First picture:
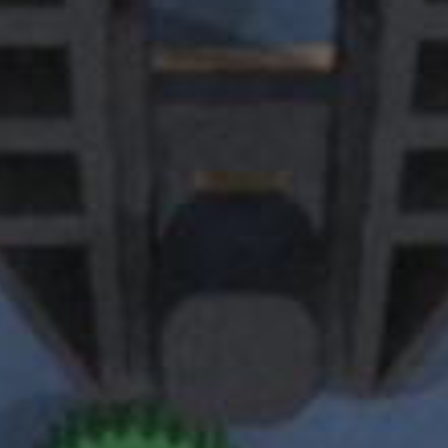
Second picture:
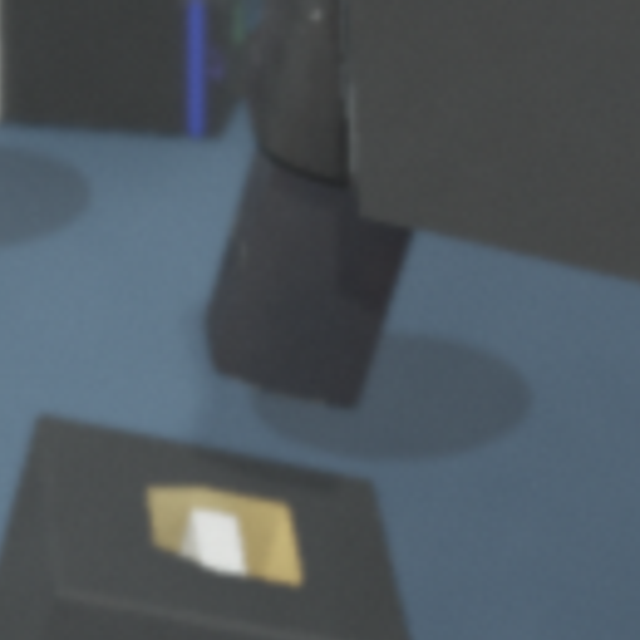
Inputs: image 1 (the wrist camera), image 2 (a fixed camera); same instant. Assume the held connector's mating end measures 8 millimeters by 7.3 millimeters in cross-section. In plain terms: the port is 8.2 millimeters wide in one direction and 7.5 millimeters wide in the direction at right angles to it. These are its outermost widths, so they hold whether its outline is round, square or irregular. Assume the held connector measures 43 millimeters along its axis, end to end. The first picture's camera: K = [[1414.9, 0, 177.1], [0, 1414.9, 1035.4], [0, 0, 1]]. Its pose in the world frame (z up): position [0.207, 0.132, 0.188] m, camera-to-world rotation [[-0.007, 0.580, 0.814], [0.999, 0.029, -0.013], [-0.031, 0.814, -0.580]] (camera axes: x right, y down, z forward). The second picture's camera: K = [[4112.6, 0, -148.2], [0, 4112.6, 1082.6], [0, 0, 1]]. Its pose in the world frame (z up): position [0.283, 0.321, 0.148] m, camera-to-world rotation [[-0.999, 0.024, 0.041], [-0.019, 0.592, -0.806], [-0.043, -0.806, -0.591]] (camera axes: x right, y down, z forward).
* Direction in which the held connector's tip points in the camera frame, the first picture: [0.03, -0.63, 0.77]
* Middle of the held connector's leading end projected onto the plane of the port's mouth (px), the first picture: [239, 216]
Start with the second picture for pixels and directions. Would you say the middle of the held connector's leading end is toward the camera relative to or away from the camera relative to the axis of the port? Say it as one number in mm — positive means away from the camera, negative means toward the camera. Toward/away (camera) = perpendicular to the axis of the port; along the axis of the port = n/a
0.0
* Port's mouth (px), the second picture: [223, 530]
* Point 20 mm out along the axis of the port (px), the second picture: [335, 173]
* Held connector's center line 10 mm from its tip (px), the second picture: [334, 178]
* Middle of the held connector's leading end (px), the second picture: [276, 362]
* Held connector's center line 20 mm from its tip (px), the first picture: [239, 286]
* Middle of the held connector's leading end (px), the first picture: [239, 236]
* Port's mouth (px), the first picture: [239, 216]
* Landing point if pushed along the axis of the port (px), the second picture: [223, 530]
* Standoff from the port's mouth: 9.7 mm
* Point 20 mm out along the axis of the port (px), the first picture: [238, 260]
